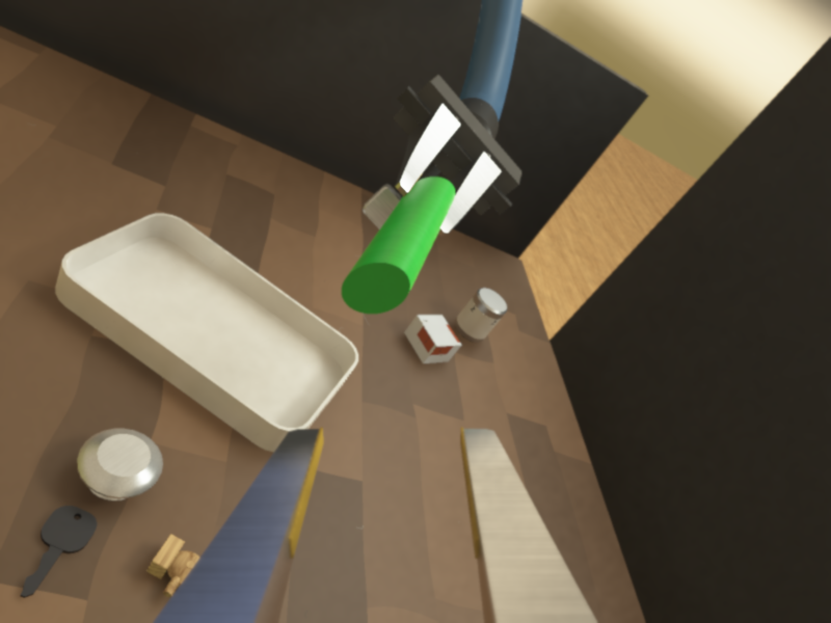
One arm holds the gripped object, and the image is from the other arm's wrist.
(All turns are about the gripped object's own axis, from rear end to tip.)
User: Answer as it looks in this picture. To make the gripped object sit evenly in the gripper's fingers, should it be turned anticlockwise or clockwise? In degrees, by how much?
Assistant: anticlockwise, 17°
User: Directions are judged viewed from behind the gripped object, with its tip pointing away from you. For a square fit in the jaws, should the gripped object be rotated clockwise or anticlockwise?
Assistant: clockwise
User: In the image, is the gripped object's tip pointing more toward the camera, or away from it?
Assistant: toward
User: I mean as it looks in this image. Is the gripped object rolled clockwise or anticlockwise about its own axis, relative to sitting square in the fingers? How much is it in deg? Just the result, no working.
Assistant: clockwise, 17°
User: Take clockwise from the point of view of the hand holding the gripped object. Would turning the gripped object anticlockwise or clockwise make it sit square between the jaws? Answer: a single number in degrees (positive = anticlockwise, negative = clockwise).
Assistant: -17
